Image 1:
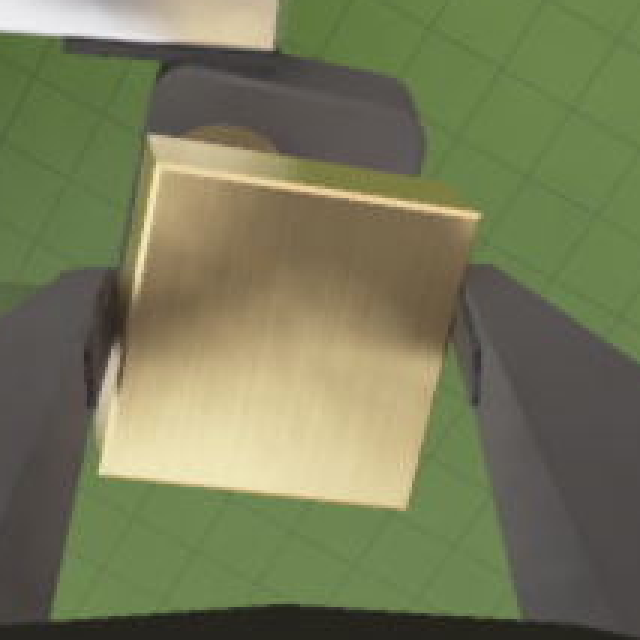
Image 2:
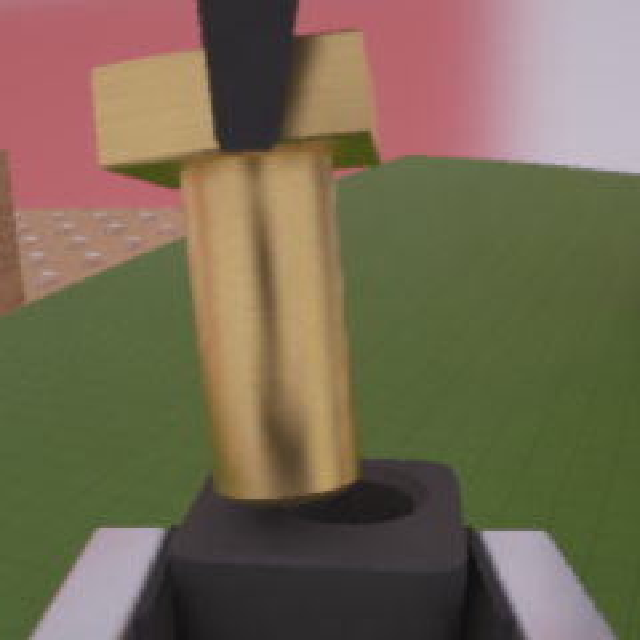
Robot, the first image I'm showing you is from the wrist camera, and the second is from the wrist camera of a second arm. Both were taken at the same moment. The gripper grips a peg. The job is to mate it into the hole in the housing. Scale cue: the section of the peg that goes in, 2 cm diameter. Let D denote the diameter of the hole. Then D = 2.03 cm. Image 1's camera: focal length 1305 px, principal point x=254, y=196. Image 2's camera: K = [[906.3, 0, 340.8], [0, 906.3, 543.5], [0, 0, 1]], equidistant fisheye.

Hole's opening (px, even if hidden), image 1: x=288, y=245
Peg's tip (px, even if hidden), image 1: x=219, y=193
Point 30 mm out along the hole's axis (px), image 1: x=290, y=339
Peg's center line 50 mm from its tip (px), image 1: x=277, y=320
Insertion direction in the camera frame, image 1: [0.02, -0.35, 0.94]
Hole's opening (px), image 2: x=348, y=491
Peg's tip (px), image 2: x=289, y=491
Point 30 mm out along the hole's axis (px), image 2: x=352, y=292
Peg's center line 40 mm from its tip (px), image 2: x=258, y=196
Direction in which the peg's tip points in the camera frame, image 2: [0.09, 0.95, 0.29]
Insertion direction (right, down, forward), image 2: [-0.01, 0.90, 0.43]
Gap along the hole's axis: 4.4 mm
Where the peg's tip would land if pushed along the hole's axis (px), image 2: x=289, y=520
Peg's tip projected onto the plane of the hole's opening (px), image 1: x=220, y=182
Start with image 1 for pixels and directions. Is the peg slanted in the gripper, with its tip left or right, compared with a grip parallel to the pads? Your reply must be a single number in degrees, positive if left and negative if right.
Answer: +9
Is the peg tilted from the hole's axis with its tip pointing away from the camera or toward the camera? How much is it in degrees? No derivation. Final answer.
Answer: Away, 5°
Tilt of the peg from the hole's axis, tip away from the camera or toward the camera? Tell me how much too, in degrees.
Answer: Away, 5°
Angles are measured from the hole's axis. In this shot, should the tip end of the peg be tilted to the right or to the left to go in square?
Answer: It should be tilted to the right.
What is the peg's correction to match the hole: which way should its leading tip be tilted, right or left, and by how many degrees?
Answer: Right, 9 degrees
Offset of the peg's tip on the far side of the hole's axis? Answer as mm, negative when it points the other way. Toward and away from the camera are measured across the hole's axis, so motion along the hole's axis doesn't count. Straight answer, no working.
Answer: -9.2
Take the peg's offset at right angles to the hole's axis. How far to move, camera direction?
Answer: 9.2 mm away from the camera.
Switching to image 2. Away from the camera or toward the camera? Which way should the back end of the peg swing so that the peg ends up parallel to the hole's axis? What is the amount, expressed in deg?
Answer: Toward, 9°
